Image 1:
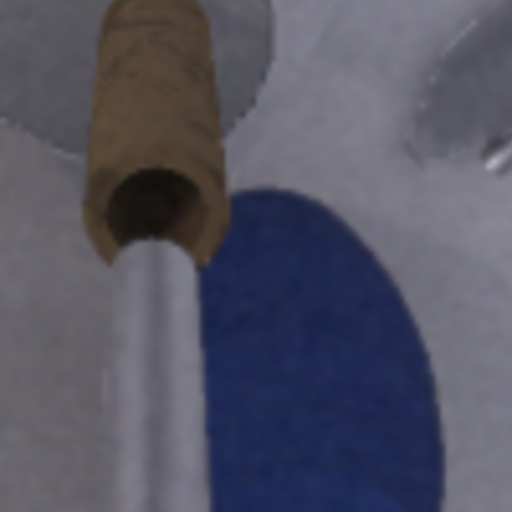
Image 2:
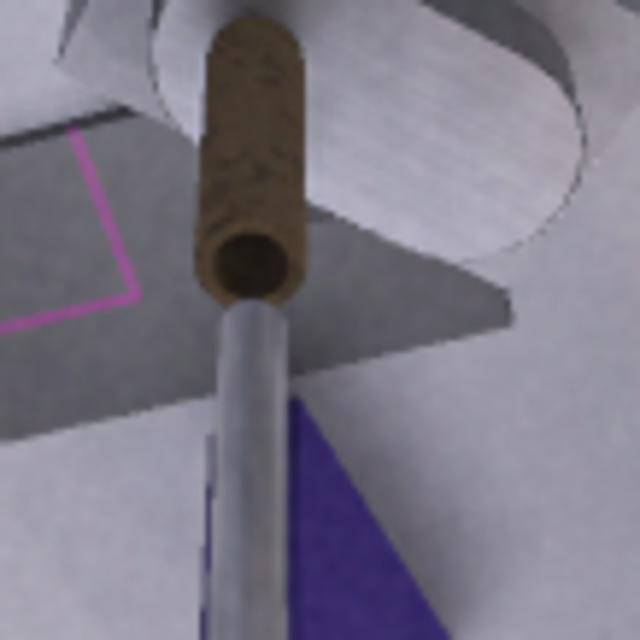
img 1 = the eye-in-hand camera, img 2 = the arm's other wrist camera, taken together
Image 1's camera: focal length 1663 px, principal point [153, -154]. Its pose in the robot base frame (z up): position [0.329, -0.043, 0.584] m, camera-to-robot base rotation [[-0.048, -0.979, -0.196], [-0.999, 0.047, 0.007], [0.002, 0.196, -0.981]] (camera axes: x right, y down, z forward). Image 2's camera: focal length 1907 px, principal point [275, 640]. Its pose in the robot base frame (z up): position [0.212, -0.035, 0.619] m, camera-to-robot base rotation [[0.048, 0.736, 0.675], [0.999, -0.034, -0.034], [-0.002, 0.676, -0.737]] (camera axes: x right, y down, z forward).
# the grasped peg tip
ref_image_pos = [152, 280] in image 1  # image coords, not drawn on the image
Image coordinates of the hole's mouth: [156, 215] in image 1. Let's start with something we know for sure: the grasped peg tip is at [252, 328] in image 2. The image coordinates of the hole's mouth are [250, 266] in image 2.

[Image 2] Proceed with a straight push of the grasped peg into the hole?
Yes. It's lined up and straight, so guide it straight in.
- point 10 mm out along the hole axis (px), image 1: [157, 293]
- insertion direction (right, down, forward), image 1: [0.00, -0.20, 0.98]
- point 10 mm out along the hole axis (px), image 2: [248, 339]
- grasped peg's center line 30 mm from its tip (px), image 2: [247, 597]
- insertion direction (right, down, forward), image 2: [0.00, -0.68, 0.74]
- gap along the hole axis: 8.5 mm
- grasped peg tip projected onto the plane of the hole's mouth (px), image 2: [253, 266]
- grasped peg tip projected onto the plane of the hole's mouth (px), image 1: [152, 215]
